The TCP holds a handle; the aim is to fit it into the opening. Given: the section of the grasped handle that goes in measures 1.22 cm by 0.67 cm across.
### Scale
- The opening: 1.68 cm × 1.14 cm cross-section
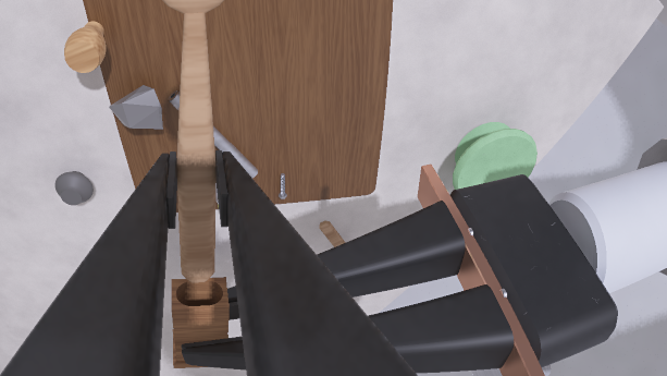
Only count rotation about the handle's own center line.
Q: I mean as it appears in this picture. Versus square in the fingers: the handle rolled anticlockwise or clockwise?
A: anticlockwise
